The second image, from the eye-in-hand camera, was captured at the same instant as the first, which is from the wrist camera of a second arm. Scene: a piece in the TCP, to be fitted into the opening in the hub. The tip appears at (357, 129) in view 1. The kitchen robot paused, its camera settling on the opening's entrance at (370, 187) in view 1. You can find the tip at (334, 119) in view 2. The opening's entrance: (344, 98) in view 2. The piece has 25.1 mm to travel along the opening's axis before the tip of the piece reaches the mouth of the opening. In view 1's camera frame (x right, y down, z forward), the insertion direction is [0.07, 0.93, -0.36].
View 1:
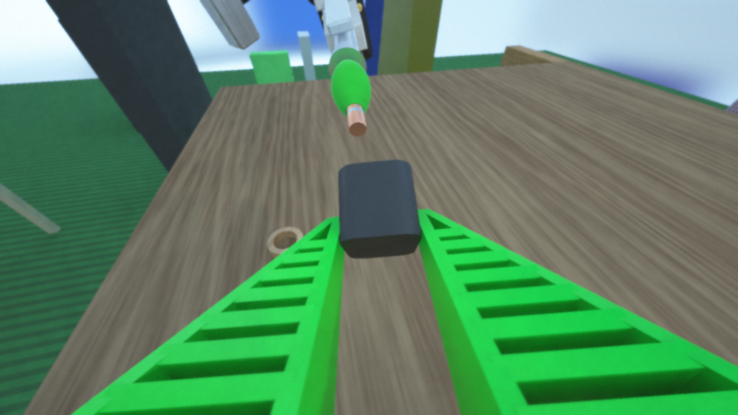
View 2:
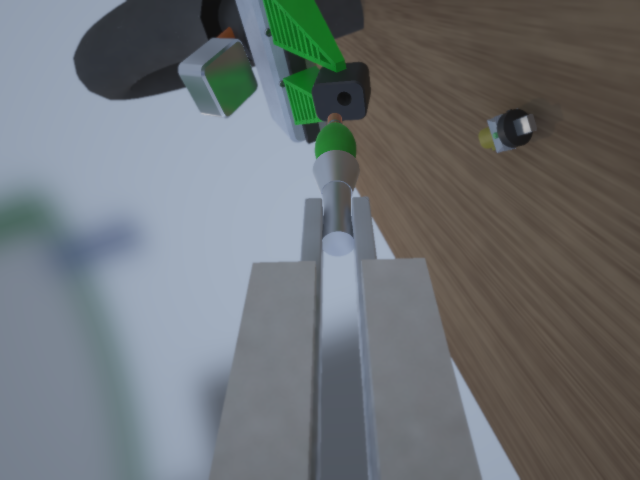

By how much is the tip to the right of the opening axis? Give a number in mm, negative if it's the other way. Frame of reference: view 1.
-3.1

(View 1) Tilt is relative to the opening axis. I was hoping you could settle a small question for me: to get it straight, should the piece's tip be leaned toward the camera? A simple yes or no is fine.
No

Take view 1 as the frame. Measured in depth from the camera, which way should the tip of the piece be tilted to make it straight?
Away from the camera

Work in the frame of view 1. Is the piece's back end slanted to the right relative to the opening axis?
no
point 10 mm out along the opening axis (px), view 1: (368, 163)
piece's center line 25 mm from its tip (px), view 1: (351, 92)
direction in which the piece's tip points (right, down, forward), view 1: [0.14, 0.84, -0.53]
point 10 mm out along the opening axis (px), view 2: (341, 108)
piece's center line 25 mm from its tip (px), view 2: (335, 145)
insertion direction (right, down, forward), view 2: [0.16, -0.74, 0.66]
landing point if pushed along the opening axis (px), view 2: (342, 93)
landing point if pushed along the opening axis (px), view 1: (361, 188)

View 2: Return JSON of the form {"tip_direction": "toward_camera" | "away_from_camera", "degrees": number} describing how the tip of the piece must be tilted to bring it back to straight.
{"tip_direction": "toward_camera", "degrees": 9}

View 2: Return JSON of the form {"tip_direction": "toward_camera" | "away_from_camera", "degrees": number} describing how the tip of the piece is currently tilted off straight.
{"tip_direction": "away_from_camera", "degrees": 9}

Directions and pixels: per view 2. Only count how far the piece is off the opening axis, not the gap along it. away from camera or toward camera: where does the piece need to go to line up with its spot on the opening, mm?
away from camera, 2.6 mm
